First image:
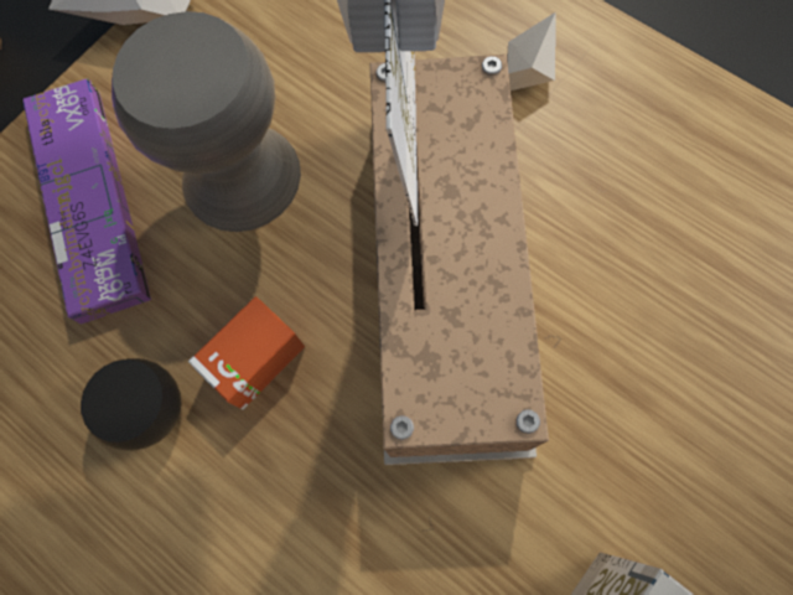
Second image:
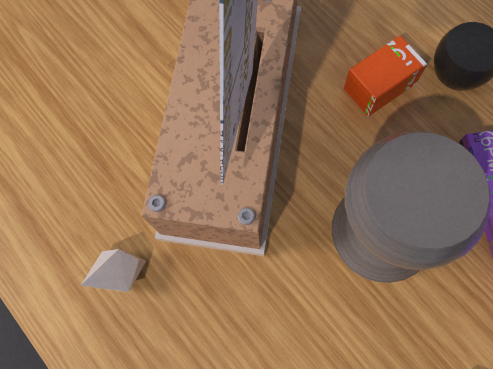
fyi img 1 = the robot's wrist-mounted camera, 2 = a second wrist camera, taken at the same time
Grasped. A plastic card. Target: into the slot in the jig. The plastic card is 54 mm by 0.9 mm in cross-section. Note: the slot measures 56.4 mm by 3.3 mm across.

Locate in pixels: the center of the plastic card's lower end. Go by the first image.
[414, 138]
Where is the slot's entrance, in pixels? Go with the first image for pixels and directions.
[414, 223]
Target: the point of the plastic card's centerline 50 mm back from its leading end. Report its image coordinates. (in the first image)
[402, 67]
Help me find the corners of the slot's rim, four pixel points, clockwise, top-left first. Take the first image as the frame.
[405, 143], [415, 143], [424, 309], [413, 309]
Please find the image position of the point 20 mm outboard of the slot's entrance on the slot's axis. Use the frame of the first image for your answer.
[413, 194]
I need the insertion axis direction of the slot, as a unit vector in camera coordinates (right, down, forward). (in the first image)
[0.04, 0.30, 0.95]
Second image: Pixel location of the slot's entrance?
[251, 88]
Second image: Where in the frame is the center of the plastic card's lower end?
[237, 125]
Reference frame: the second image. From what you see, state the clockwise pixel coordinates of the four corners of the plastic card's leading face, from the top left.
[249, 75], [251, 75], [223, 181], [221, 181]
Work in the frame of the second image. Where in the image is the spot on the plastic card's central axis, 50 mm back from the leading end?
[241, 27]
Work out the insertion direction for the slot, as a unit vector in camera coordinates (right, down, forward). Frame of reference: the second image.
[0.04, 0.30, 0.95]
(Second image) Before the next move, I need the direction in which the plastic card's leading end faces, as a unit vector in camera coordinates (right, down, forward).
[-0.04, 0.48, 0.87]
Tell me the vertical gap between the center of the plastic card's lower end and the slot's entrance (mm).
12.4 mm
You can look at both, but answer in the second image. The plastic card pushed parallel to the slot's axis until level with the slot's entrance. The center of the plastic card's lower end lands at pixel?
[239, 137]
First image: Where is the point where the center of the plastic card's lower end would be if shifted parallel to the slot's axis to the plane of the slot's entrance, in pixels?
[415, 158]
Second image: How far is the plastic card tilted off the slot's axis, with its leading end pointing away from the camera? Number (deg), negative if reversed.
-11
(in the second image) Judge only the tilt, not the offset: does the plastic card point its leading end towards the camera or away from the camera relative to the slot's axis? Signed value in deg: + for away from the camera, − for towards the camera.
-11
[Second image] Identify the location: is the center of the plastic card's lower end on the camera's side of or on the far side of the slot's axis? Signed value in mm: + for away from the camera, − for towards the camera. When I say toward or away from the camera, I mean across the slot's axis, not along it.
-21.6
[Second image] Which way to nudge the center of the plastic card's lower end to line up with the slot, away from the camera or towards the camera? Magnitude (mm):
away, 21.6 mm
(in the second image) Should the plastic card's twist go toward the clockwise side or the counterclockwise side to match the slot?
counterclockwise
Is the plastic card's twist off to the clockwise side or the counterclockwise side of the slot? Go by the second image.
clockwise
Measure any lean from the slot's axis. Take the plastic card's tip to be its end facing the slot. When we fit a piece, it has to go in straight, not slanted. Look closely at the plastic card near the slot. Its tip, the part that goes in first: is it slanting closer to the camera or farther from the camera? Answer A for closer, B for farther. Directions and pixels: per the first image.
B
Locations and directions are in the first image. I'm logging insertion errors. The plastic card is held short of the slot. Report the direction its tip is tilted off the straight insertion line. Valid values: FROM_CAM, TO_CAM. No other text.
FROM_CAM
